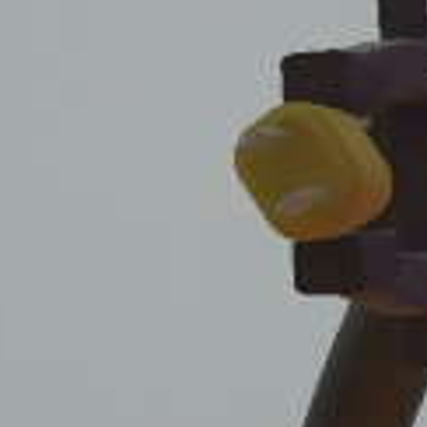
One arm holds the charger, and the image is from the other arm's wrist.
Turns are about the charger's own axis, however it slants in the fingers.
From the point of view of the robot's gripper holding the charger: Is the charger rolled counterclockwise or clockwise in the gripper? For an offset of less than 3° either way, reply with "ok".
Clockwise
